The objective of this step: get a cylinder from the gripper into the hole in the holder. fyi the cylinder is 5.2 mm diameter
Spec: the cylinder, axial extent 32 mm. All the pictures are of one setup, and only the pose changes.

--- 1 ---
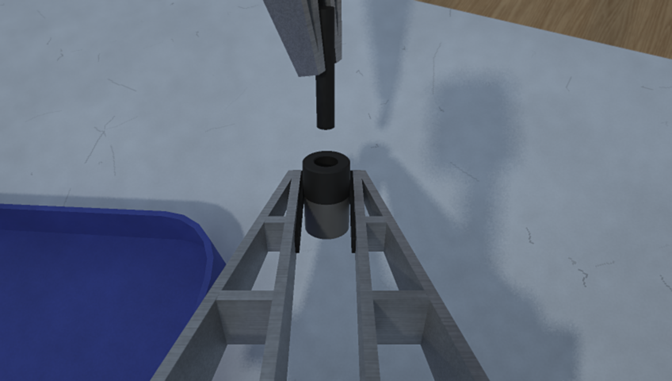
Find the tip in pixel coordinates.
(325, 126)
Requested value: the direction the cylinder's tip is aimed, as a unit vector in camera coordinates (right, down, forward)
[0.00, 0.85, 0.52]
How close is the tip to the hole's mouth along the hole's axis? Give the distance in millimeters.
11.2 mm

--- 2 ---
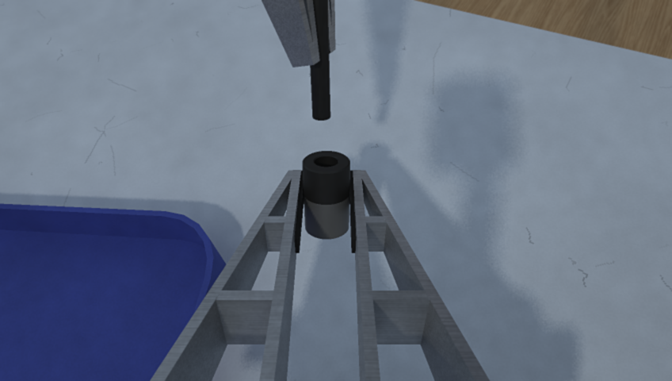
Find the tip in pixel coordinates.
(321, 116)
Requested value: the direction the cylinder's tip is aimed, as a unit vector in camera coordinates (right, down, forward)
[0.02, 0.83, 0.55]
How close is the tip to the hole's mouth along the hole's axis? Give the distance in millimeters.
13.9 mm

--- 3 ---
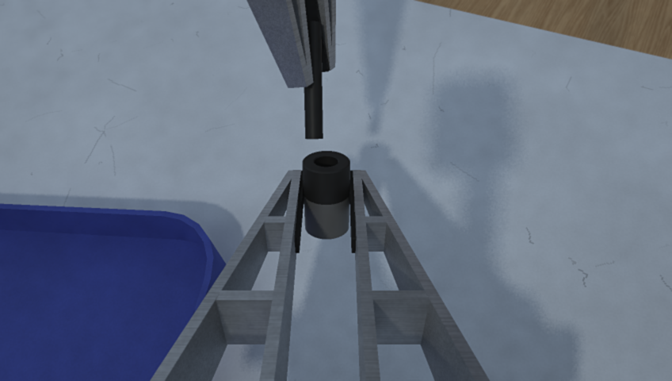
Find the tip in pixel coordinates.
(314, 138)
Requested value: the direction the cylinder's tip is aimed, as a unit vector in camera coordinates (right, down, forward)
[0.01, 0.99, 0.17]
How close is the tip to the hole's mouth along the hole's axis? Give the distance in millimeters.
7.5 mm
